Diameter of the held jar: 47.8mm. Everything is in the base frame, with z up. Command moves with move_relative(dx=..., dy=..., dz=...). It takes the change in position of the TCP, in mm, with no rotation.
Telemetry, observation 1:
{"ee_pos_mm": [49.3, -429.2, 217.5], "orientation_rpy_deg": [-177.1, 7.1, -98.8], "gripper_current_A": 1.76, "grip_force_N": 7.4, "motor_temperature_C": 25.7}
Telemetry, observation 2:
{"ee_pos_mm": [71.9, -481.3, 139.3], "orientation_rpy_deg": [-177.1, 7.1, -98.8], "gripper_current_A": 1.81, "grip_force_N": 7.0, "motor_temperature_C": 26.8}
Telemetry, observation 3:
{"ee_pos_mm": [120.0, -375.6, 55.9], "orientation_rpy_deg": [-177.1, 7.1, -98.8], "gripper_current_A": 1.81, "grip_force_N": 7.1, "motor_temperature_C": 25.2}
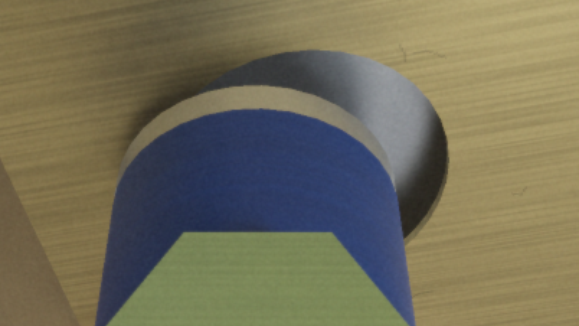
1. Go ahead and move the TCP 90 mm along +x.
move_relative(dx=90.0, dy=0.0, dz=0.0)

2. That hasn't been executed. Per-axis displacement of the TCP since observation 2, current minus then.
[48.1, 105.7, -83.4]

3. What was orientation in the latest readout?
[-177.1, 7.1, -98.8]
